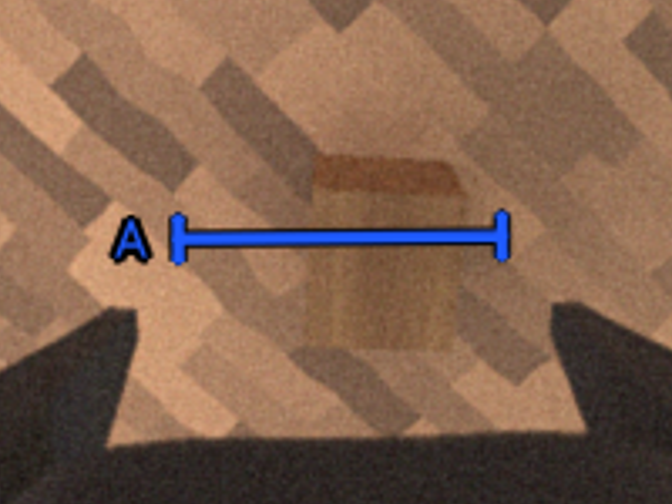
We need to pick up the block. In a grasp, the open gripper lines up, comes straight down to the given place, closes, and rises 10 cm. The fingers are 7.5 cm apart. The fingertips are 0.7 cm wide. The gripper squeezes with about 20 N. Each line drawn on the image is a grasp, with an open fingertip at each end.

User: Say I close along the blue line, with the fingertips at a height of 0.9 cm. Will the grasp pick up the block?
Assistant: Yes
